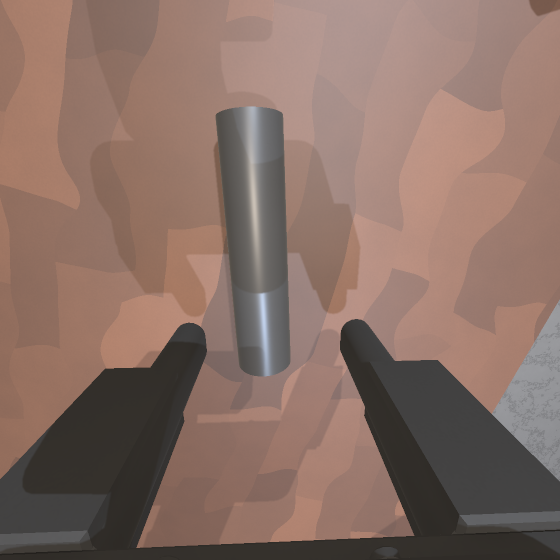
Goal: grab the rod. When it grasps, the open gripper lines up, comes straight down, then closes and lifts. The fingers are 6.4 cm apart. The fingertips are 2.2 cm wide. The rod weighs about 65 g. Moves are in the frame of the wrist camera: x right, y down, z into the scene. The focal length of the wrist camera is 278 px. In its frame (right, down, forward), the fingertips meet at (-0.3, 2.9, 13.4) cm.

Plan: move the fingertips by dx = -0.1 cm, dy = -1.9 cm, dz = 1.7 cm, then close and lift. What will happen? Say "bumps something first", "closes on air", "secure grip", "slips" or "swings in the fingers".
secure grip
